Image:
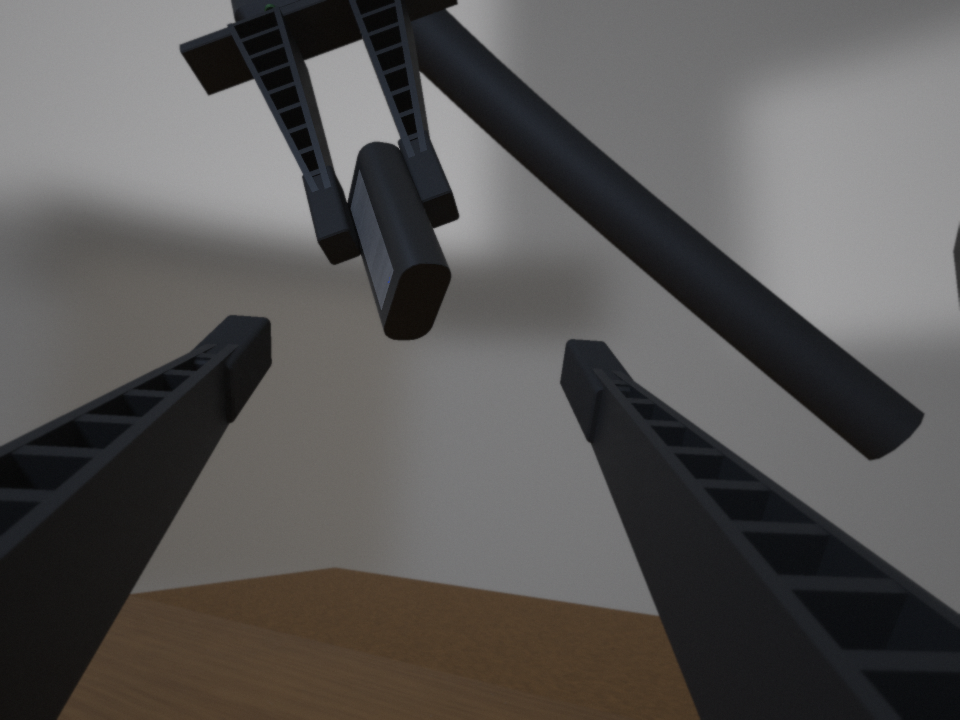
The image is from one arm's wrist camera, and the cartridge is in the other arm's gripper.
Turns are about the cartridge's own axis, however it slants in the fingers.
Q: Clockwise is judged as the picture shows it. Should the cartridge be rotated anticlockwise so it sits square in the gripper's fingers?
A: yes
